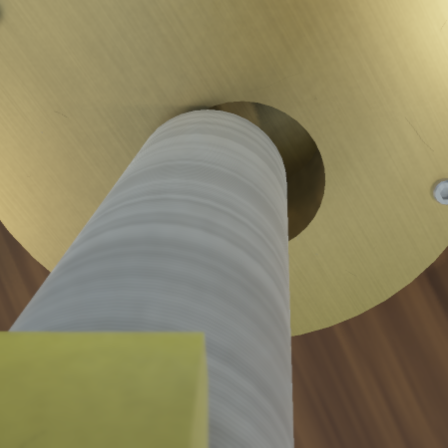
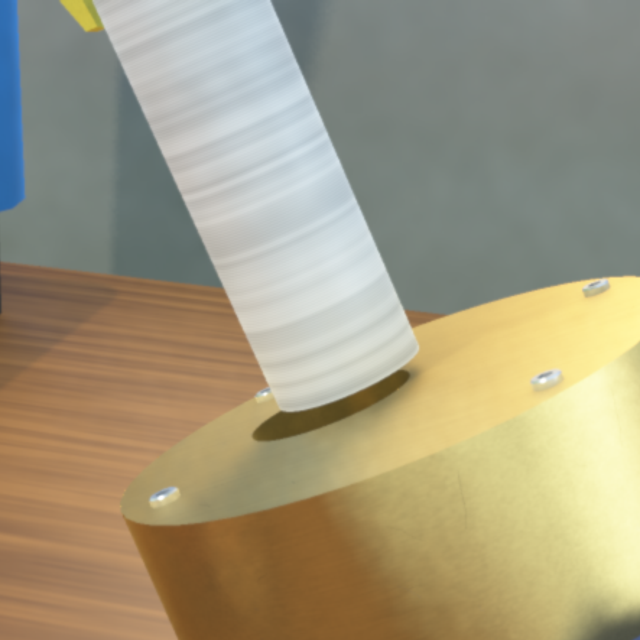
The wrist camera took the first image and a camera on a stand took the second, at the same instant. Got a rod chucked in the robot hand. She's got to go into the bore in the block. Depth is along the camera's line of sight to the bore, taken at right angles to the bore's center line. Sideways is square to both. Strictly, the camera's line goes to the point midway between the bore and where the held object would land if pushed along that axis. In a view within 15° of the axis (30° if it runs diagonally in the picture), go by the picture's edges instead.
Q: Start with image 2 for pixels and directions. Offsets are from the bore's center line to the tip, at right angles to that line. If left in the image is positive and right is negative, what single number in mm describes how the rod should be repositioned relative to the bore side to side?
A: +5.5 mm

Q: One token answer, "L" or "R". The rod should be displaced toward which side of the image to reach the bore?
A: L

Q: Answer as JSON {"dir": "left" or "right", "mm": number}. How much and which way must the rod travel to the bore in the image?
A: {"dir": "left", "mm": 5.5}

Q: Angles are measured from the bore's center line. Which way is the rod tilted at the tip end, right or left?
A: Right

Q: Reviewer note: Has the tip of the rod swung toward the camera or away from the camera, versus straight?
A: The tip has swung 2° away from the camera.

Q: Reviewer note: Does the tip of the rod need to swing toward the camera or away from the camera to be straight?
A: The tip needs to swing 2° toward the camera.

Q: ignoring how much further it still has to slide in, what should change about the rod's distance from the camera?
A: make it closer

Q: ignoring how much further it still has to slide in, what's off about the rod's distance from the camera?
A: it's too far

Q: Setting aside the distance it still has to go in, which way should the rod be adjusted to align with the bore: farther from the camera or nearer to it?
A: Nearer
